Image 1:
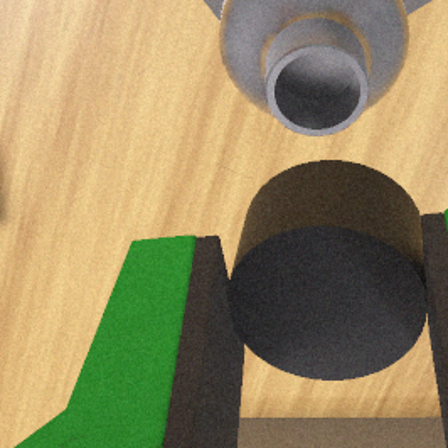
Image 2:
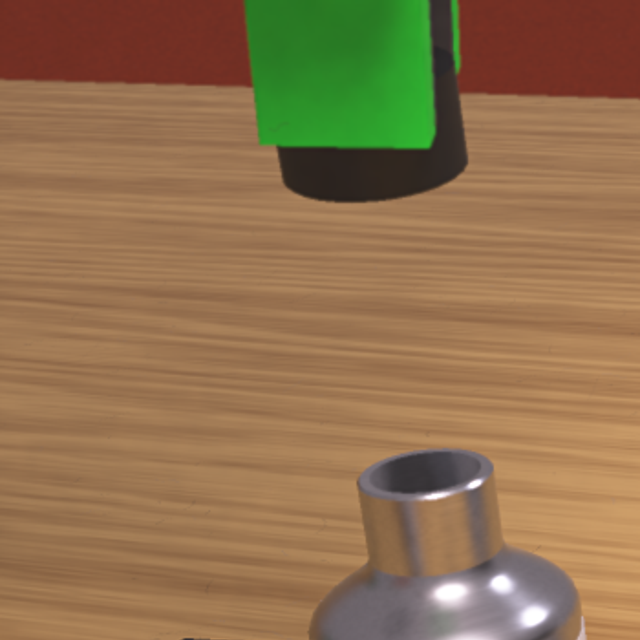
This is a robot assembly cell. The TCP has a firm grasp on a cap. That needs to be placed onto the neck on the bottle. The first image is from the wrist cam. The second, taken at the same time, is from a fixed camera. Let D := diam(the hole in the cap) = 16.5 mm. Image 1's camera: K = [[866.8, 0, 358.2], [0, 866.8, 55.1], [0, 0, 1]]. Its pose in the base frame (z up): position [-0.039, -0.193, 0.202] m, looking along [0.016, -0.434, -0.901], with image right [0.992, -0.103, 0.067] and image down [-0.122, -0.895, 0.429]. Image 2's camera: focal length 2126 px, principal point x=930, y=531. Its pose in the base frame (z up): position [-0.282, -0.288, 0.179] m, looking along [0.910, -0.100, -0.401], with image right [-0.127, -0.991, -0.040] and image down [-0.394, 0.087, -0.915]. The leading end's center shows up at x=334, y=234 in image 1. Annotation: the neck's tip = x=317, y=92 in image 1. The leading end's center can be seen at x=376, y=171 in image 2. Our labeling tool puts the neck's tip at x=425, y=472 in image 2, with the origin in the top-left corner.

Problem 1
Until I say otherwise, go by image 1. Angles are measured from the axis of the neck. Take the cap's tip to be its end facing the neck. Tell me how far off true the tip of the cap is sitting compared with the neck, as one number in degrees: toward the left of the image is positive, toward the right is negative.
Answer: -6°
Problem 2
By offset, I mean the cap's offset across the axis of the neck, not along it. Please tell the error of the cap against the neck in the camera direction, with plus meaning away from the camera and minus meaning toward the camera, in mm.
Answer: -0.8 mm
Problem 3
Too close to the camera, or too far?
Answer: Too close.
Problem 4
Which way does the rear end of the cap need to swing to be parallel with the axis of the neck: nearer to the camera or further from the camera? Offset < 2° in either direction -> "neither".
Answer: neither
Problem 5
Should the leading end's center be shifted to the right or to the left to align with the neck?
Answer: left
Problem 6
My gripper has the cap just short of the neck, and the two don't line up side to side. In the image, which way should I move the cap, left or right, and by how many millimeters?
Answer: Left, 1.1 mm
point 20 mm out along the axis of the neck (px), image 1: x=321, y=164
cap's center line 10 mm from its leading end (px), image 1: x=327, y=295
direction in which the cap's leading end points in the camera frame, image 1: [0.04, -0.44, 0.90]
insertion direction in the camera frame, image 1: [-0.07, -0.43, 0.90]
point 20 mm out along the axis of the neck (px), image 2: x=401, y=309
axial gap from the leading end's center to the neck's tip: 35.8 mm
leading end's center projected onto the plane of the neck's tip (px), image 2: x=420, y=469
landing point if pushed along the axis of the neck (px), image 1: x=324, y=87
